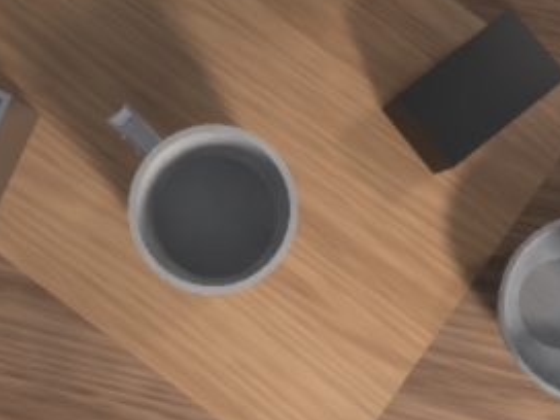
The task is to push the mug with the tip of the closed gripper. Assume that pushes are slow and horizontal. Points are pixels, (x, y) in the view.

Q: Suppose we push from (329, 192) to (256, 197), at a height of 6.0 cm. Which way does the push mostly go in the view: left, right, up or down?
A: left

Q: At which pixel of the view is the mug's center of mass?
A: (206, 205)

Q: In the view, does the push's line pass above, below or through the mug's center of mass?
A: Through it

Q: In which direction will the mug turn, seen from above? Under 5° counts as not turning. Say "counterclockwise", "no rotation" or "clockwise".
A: no rotation
